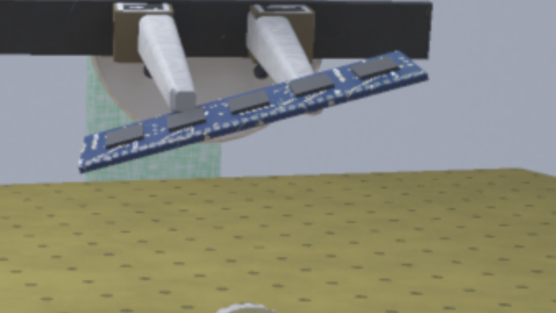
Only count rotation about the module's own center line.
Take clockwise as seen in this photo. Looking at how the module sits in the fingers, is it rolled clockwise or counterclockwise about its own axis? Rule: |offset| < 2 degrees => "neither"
counterclockwise
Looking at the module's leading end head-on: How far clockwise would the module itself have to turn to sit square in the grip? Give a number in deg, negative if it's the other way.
17
